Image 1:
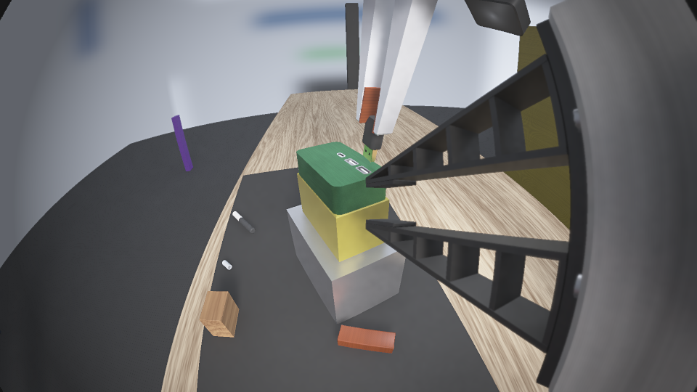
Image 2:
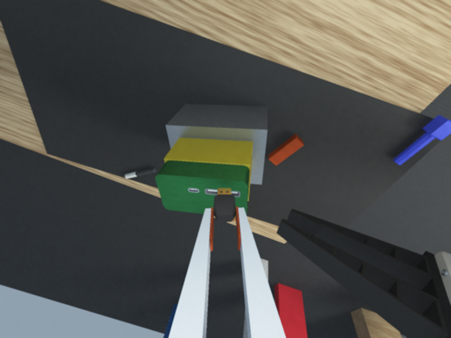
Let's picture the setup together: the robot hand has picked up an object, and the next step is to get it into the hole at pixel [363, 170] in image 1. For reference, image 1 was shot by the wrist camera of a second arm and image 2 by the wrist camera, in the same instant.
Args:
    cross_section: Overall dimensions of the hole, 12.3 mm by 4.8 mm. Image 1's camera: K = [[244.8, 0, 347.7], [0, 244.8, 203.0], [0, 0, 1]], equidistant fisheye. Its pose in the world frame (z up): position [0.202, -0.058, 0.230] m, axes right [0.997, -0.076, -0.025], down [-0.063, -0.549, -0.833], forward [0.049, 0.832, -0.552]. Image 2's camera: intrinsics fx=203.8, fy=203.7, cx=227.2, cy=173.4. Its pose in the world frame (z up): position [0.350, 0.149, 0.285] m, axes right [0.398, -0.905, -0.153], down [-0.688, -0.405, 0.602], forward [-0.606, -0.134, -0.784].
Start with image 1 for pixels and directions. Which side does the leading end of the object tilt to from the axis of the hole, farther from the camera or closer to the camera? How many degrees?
Farther, 6°

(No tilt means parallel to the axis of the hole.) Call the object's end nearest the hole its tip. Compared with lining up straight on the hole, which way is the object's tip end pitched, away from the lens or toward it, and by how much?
Away from the lens, 6°
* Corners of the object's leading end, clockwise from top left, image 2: (217, 188), (231, 187), (231, 191), (217, 192)
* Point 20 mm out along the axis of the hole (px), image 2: (229, 209)
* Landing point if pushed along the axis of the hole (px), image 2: (225, 185)

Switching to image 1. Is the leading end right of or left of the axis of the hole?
Right

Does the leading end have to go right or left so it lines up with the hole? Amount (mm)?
Left, 4.2 mm
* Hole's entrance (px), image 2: (232, 193)
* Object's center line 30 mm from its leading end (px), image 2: (224, 214)
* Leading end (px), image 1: (368, 158)

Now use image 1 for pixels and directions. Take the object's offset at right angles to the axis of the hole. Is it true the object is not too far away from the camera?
No
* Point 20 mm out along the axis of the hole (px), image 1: (363, 145)
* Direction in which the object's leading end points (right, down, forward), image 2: [-0.02, -0.54, 0.84]

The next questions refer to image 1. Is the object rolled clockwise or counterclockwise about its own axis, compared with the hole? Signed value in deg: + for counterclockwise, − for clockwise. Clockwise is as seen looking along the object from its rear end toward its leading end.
-1
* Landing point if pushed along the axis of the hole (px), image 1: (368, 164)
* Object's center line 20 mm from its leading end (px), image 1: (373, 135)
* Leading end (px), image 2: (224, 189)
